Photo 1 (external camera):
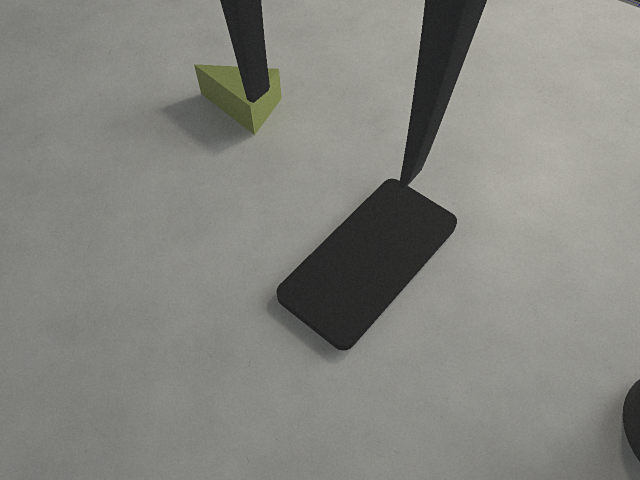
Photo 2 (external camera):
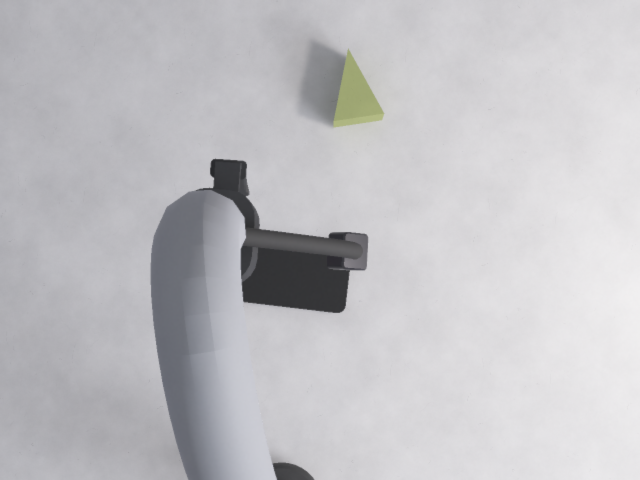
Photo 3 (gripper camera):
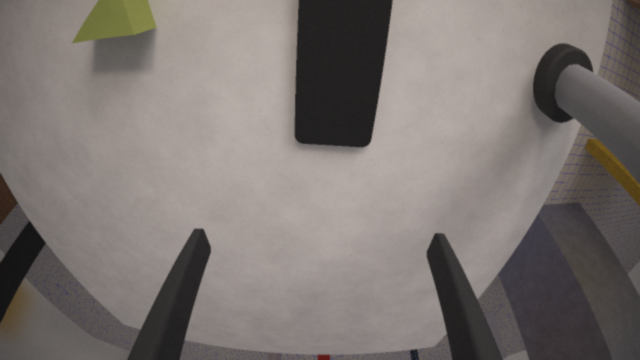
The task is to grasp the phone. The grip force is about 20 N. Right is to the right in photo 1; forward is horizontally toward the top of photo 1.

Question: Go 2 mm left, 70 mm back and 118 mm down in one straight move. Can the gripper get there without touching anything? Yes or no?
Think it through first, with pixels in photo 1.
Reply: Path of the gripper's tip: [330, 134] to [326, 336]
Height above the table: 165 mm to 47 mm
Nothing is in the way.
Answer: Yes
